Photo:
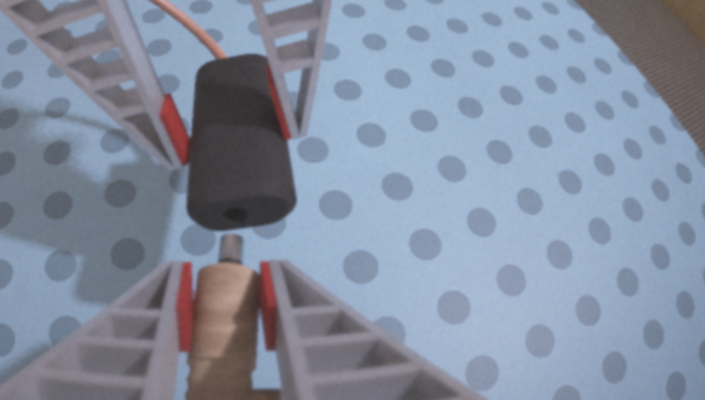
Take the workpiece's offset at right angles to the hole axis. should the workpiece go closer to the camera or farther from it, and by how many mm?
farther from the camera, 1.2 mm
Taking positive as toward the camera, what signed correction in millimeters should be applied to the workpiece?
-1.2 mm
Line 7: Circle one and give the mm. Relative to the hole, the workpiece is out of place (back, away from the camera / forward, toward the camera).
Forward, toward the camera, 1.2 mm
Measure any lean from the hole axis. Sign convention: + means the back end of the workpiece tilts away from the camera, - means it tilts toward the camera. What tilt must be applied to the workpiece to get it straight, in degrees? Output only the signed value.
-6
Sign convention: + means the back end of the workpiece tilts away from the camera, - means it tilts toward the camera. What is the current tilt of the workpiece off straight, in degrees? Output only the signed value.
+6
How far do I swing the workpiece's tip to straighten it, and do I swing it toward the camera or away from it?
6°, away from the camera
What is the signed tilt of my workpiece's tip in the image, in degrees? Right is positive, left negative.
6°
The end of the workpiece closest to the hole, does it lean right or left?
It leans right.
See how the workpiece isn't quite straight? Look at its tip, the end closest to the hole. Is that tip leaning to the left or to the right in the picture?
Right
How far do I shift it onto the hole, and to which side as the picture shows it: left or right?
0.7 mm to the right
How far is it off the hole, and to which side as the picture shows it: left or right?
0.7 mm to the left
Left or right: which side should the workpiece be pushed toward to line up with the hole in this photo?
right
